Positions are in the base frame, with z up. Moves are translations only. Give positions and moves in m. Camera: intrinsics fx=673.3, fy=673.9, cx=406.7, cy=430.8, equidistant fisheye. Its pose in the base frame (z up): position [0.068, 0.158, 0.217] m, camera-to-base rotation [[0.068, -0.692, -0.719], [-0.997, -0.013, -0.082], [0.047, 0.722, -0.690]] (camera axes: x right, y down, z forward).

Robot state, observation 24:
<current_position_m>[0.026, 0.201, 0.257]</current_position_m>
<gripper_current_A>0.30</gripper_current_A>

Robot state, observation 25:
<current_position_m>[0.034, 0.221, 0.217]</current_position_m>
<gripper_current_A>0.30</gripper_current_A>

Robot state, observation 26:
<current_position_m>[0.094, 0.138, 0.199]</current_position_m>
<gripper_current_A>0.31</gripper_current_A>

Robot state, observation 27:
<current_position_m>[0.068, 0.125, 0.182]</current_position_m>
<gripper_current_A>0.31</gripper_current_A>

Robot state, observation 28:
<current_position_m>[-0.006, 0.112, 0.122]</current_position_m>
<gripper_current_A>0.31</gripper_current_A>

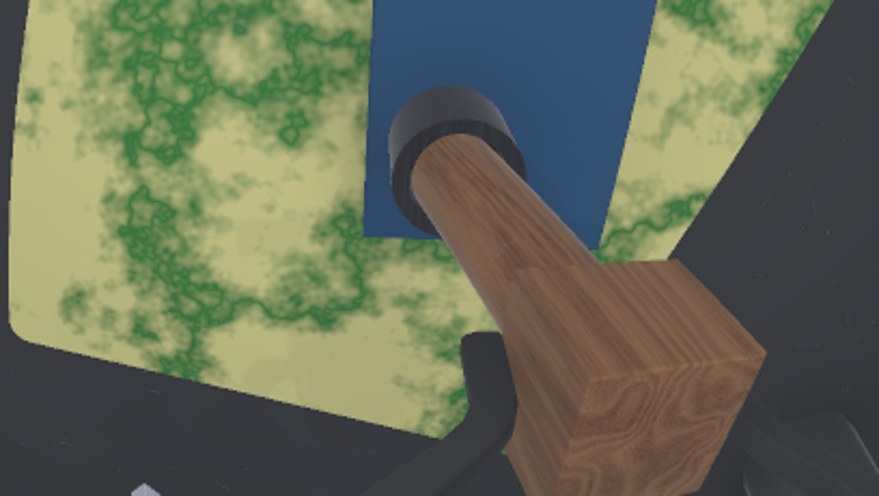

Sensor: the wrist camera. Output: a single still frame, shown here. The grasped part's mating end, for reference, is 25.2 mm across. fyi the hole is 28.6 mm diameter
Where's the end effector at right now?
[-0.006, 0.112, 0.122]
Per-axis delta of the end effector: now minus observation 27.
[-0.074, -0.013, -0.060]
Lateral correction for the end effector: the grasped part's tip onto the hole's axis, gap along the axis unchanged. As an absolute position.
[-0.009, 0.110, 0.122]
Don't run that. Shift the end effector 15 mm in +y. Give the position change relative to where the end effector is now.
[0.000, 0.015, 0.000]
